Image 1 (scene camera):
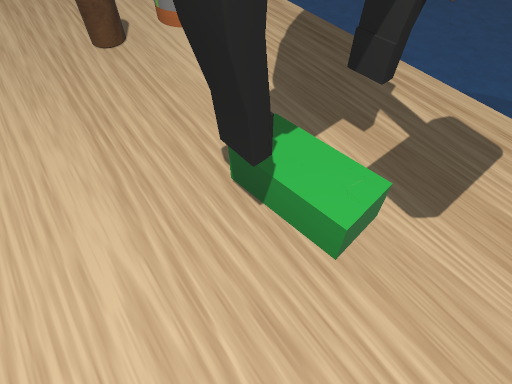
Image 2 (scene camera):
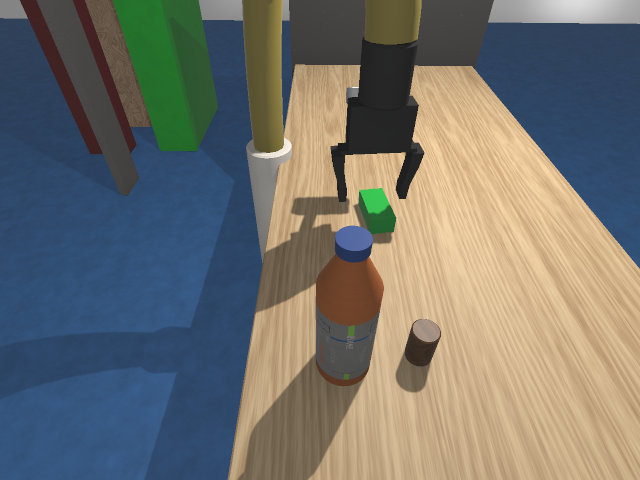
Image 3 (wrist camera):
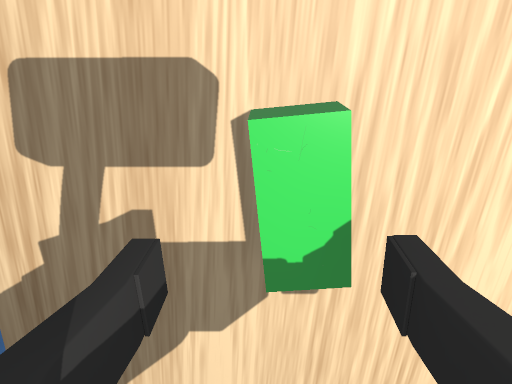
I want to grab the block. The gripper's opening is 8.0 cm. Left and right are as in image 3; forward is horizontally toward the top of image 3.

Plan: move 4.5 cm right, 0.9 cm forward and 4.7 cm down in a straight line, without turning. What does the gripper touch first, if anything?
The block
